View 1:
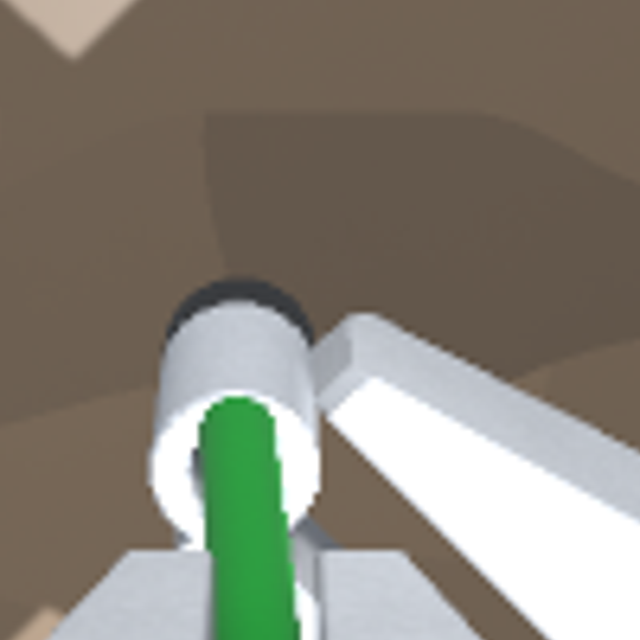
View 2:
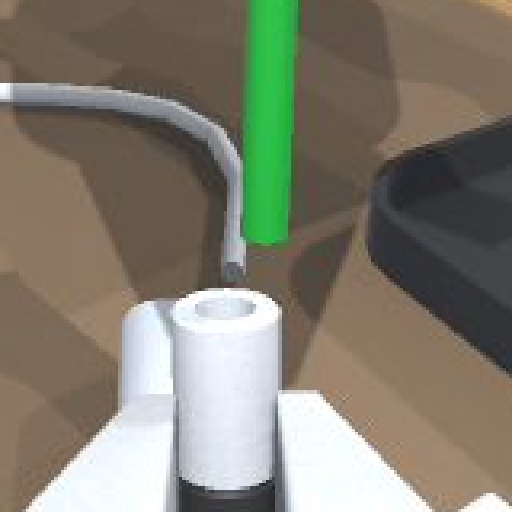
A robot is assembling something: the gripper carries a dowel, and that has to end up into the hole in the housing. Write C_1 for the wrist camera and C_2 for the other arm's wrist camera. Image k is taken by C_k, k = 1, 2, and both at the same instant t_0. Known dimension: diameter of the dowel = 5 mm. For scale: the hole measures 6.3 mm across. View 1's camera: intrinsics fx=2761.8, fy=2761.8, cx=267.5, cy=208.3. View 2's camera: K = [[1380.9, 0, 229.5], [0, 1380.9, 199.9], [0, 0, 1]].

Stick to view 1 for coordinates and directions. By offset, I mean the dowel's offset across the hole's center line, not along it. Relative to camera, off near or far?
Near
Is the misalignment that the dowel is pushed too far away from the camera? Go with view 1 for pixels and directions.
No
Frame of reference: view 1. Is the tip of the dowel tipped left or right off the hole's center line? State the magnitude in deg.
left, 3°
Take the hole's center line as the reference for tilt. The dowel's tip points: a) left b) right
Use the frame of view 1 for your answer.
a
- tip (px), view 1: (237, 430)
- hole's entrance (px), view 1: (233, 472)
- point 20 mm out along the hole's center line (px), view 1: (227, 601)
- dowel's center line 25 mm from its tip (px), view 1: (251, 598)
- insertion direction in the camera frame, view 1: [0.01, -0.30, 0.95]
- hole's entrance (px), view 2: (225, 307)
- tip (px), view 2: (264, 237)
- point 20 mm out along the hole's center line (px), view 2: (221, 120)
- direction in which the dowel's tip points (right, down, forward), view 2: [-0.02, 0.94, 0.34]
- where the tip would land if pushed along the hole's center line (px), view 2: (264, 293)
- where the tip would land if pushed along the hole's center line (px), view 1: (239, 394)
